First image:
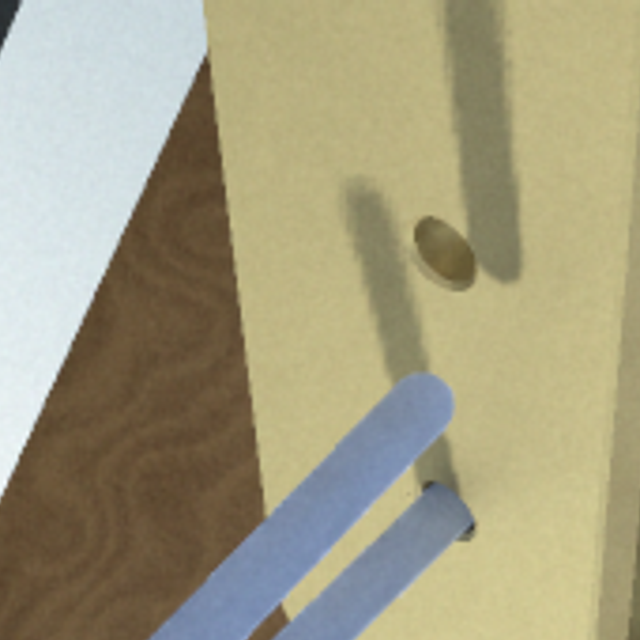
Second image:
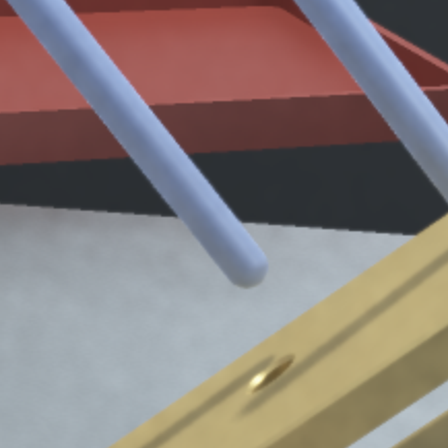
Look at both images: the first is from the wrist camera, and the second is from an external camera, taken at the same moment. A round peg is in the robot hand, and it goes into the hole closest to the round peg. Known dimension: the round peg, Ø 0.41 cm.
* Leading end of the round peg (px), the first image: (440,386)
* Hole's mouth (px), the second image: (270,373)
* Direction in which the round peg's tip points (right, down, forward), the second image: [0.62, 0.78, 0.04]
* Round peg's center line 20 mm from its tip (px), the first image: (234,600)
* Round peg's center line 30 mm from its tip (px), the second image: (58,29)
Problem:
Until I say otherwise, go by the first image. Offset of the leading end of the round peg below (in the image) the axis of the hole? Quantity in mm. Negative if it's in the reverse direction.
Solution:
5.9
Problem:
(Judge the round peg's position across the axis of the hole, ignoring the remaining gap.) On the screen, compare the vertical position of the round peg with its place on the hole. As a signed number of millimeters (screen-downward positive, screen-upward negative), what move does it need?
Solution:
-5.9 mm
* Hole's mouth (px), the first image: (440,253)
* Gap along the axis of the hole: 6.4 mm
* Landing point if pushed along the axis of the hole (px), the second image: (301,336)
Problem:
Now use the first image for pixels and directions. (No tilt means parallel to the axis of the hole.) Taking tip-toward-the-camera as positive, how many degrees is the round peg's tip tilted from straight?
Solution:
-3 degrees
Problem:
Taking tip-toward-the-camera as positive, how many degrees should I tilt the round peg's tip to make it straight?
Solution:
3 degrees
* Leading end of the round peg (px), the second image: (259,283)
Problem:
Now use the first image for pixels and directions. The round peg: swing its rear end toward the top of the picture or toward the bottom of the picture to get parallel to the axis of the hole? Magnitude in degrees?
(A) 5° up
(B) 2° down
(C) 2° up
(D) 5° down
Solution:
C
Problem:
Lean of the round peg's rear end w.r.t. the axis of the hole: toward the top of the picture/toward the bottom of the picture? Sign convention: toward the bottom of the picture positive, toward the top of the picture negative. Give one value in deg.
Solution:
2
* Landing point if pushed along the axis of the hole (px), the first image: (507,321)
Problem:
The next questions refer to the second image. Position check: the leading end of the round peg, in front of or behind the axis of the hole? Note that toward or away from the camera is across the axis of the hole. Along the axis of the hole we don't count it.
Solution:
Behind
